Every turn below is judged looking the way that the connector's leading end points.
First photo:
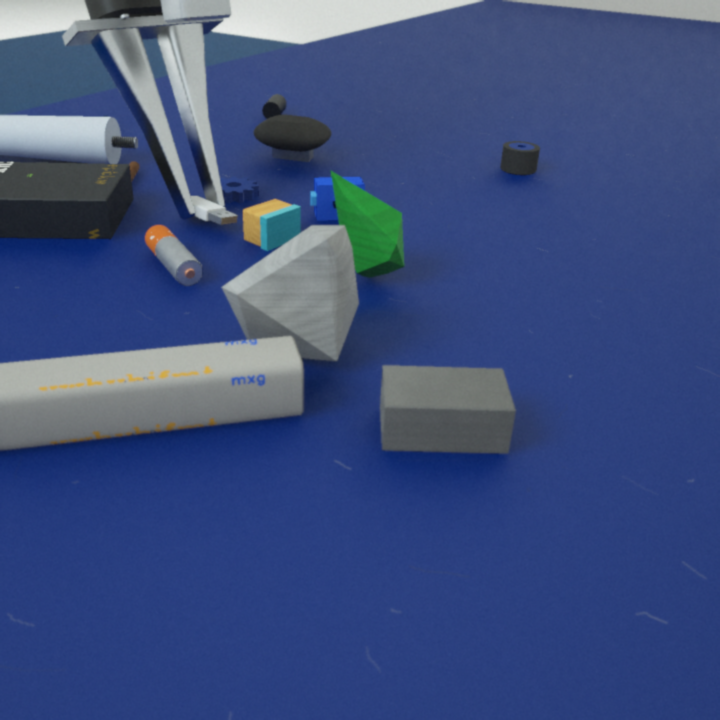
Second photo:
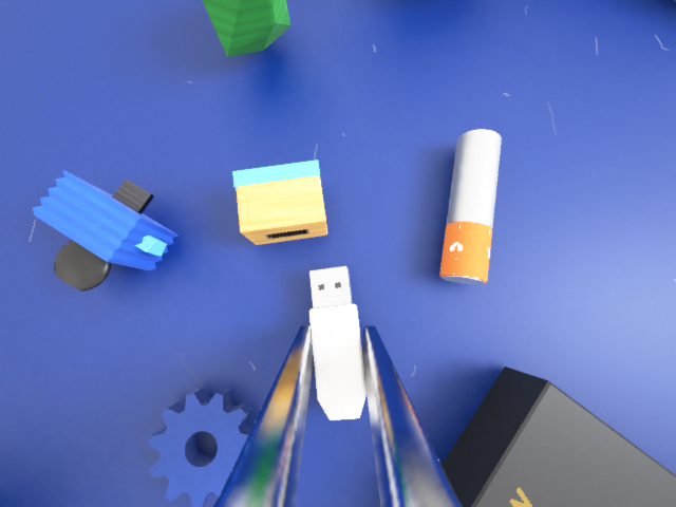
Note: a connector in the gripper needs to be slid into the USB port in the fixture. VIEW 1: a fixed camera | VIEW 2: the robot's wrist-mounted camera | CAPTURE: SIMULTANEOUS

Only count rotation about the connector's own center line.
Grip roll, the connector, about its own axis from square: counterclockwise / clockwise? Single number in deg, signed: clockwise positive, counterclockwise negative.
-9
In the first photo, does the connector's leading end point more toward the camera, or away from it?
Toward
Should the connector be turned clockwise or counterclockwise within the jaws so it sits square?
Clockwise
